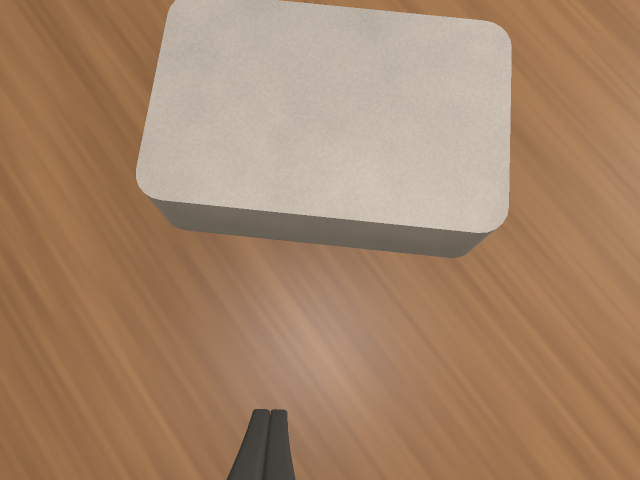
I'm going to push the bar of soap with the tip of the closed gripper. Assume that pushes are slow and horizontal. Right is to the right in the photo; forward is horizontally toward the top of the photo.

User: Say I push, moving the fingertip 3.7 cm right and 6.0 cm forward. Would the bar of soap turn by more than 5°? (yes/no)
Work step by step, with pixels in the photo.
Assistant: The push goes from (270, 416) to (413, 182).
In the photo, it goes mostly up.
The center of mass is at (329, 129).
The push's line passes right of the center of mass.
Pushing up, right of the center of mass, turns it counterclockwise.
Answer: yes
